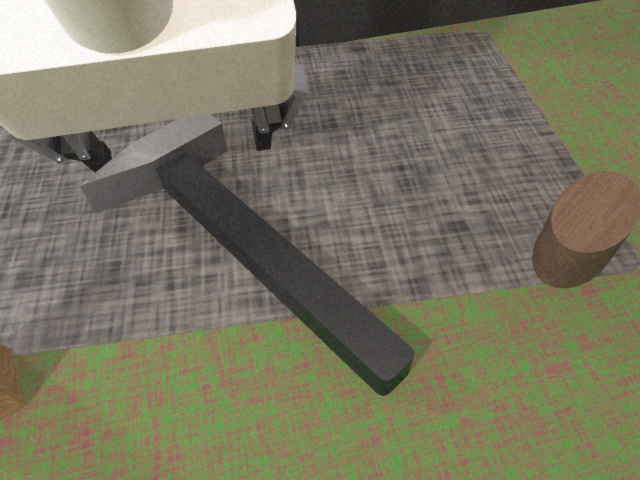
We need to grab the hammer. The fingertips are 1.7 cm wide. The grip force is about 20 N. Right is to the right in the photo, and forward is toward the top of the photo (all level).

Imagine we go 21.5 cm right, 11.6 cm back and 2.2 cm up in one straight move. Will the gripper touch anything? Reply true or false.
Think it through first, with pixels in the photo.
Path of the gripper's tip: (184, 151) to (535, 259)
Height above the table: 1.2 cm to 3.4 cm
After 0.4 cm, a finger hits the hammer at (109, 165).
Answer: true
